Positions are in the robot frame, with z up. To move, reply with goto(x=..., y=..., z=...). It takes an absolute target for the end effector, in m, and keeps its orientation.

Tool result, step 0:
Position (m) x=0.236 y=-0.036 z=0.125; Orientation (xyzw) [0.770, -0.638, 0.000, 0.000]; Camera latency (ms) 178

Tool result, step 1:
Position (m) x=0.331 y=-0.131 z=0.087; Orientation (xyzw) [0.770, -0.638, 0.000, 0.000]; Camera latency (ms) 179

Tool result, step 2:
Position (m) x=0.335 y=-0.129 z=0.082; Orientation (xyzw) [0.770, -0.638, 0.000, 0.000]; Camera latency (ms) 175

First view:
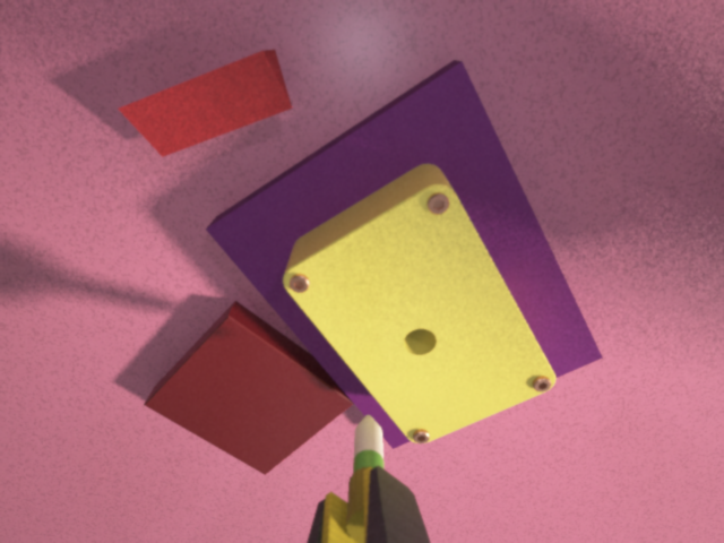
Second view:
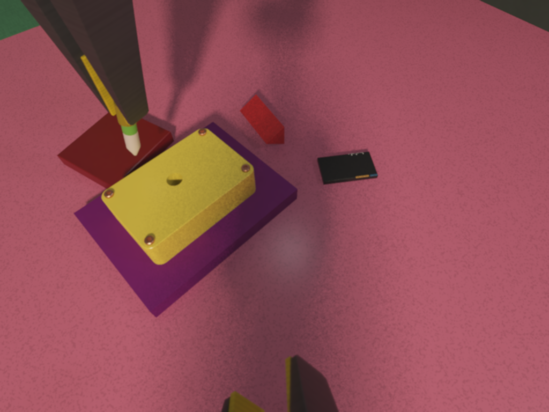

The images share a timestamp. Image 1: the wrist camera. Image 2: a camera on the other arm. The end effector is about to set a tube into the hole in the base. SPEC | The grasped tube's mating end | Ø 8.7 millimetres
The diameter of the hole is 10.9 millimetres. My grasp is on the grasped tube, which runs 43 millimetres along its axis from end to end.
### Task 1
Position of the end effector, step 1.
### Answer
x=0.331 y=-0.131 z=0.087
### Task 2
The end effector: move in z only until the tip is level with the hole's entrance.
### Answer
goto(x=0.335, y=-0.129, z=0.070)
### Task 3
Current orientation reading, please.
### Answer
[0.770, -0.638, 0.000, 0.000]
